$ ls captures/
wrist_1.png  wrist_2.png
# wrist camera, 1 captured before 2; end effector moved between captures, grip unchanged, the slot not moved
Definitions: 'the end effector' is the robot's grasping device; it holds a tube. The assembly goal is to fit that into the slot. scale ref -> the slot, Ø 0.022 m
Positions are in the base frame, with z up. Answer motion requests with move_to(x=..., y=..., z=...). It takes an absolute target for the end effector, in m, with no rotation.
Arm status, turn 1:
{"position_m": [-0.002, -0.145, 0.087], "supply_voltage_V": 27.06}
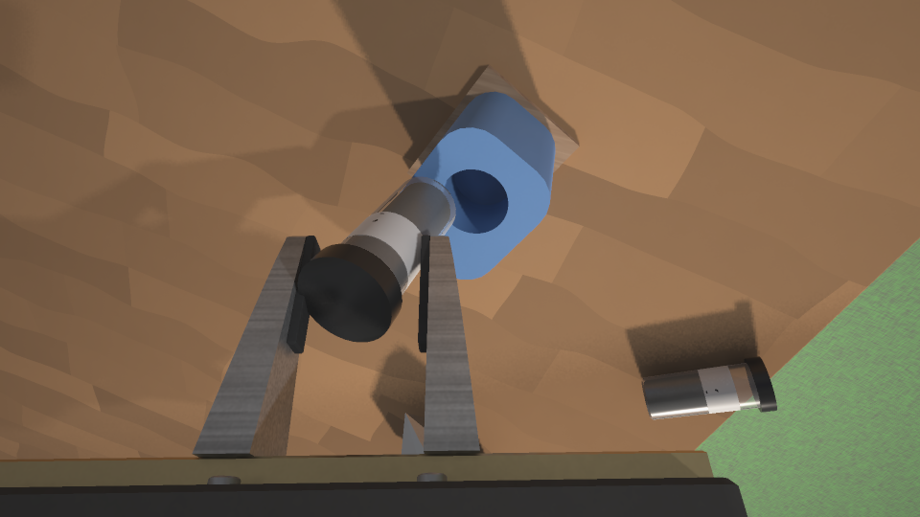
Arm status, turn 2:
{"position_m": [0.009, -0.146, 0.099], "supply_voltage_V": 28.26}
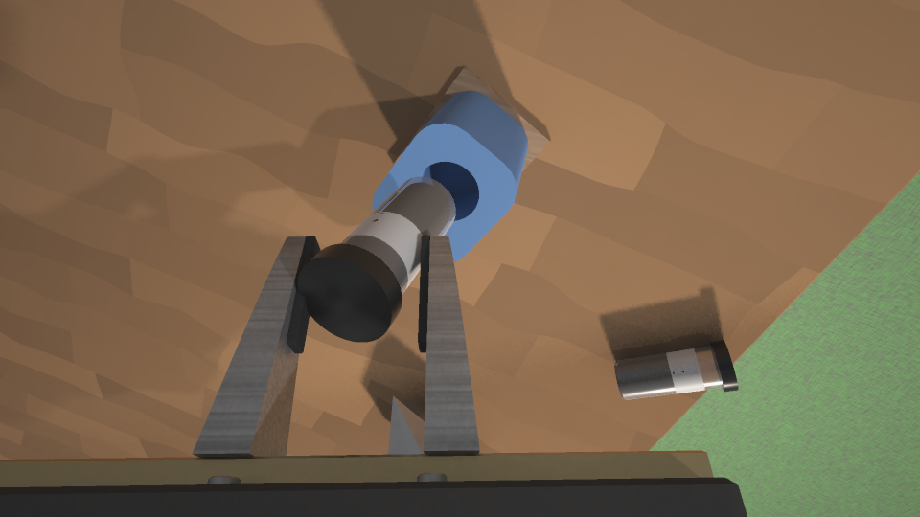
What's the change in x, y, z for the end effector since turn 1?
[0.011, -0.001, 0.012]

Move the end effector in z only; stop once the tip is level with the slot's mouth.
move_to(x=0.009, y=-0.146, z=0.080)

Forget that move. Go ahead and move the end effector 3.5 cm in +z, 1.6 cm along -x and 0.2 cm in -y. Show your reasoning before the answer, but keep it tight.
Now at [0.009, -0.146, 0.099]
Move by [-0.016, -0.002, 0.035]
x: 0.009 - 0.016 = -0.007
y: -0.146 - 0.002 = -0.148
z: 0.099 + 0.035 = 0.134
Final answer: move_to(x=-0.007, y=-0.148, z=0.134)
